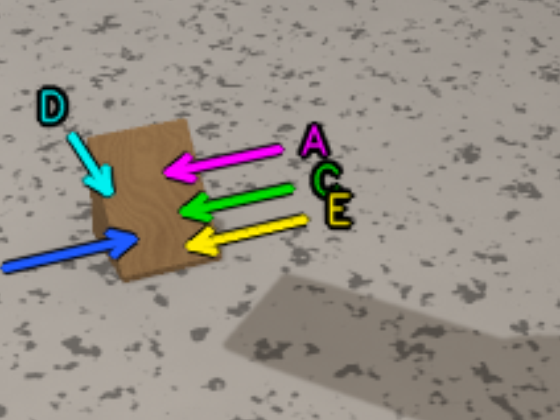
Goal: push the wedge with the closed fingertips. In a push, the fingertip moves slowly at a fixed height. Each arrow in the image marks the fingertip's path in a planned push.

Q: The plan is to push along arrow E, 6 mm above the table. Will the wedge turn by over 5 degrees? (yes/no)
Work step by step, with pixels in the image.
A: The push goes from [303, 219] to [191, 245].
In the image, it goes mostly left.
The center of mass is at [150, 206]. Projected to the push's height, it's at [150, 227].
The push's line passes below the center of mass.
Pushing left, below the center of mass, turns it clockwise.
Answer: yes
